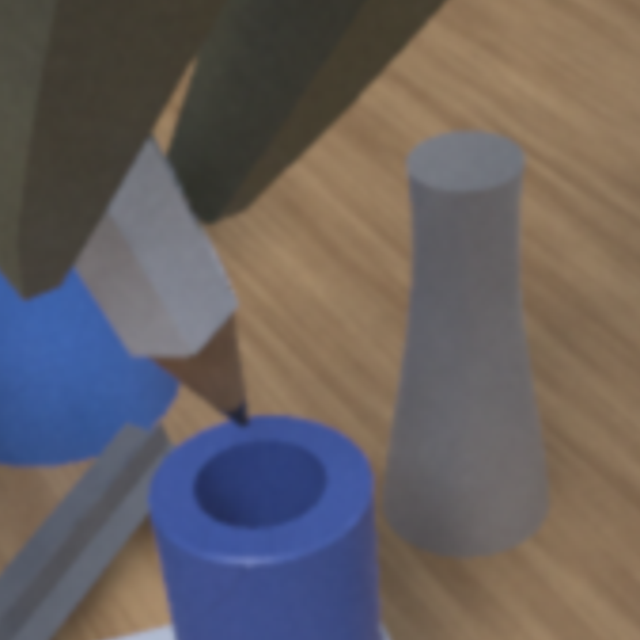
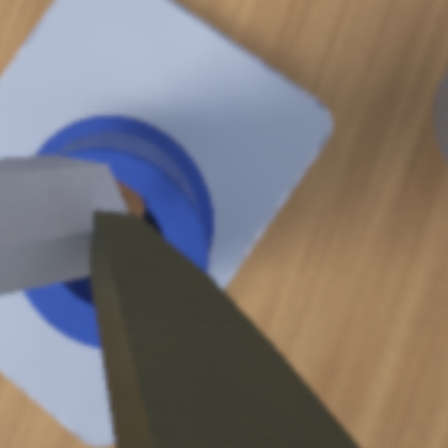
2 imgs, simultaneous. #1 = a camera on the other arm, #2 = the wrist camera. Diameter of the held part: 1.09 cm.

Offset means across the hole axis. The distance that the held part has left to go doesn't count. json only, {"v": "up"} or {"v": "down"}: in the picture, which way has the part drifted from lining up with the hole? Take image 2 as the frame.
{"v": "up"}
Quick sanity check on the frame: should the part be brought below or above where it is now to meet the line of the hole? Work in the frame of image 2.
Below
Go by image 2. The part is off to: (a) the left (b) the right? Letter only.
b
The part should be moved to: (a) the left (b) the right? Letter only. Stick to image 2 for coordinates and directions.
a
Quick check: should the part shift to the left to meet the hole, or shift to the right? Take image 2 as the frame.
It should shift to the left.
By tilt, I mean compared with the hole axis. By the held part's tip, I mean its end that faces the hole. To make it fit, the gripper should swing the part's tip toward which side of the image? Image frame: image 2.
Left
